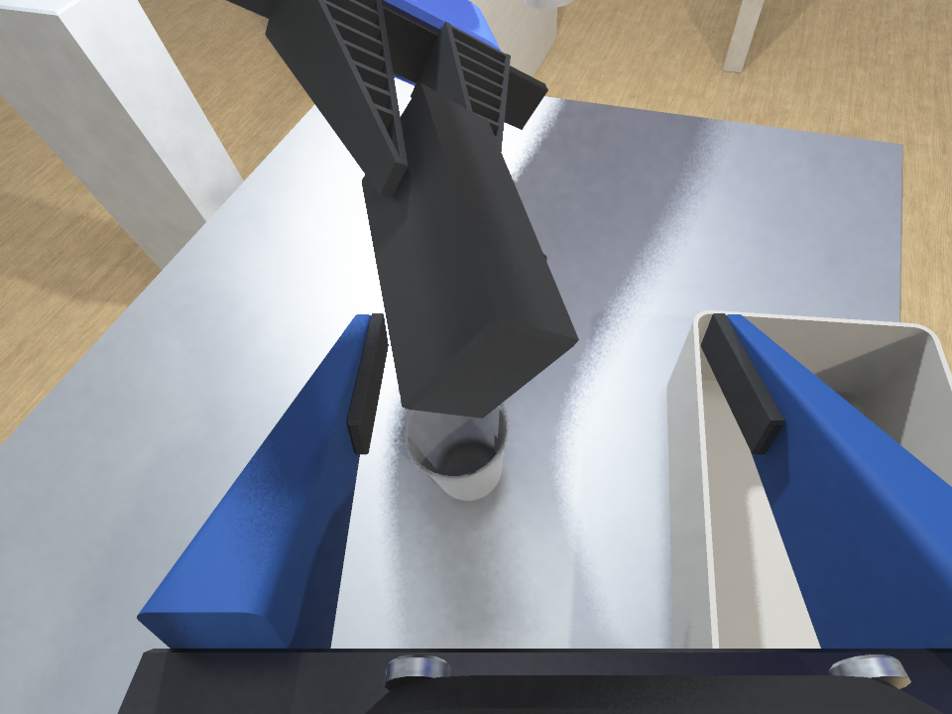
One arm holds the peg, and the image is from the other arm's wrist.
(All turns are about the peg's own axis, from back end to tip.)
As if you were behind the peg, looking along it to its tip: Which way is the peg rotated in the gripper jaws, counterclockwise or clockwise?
Counterclockwise

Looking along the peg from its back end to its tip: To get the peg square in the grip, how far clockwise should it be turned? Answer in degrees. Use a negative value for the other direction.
6.0
